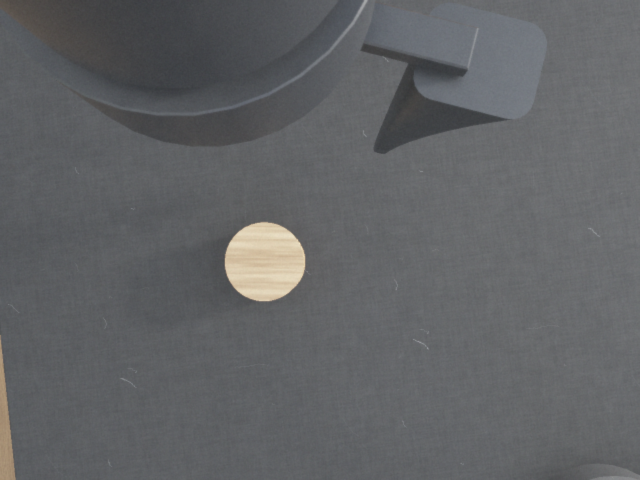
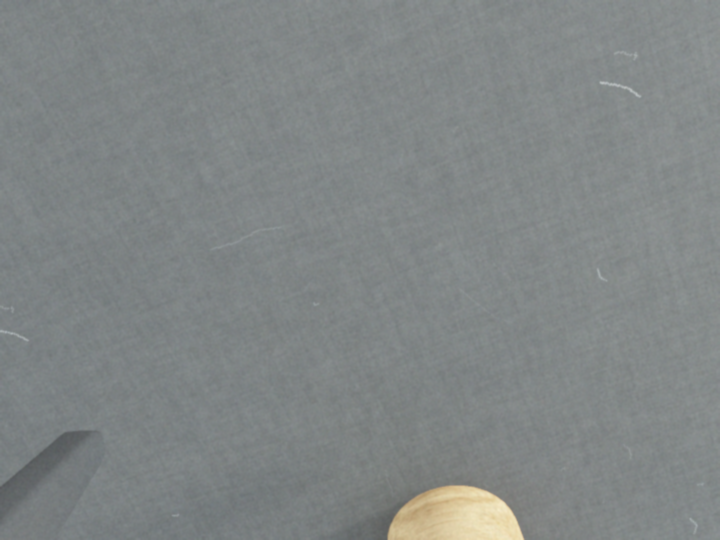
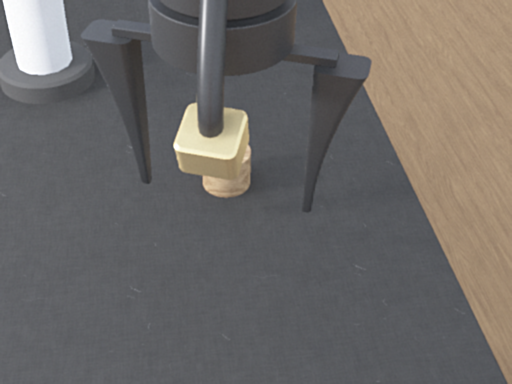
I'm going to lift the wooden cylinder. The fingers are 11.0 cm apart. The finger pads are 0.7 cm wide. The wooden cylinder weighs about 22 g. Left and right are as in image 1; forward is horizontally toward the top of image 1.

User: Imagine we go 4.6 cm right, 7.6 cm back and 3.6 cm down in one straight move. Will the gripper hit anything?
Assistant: Yes.
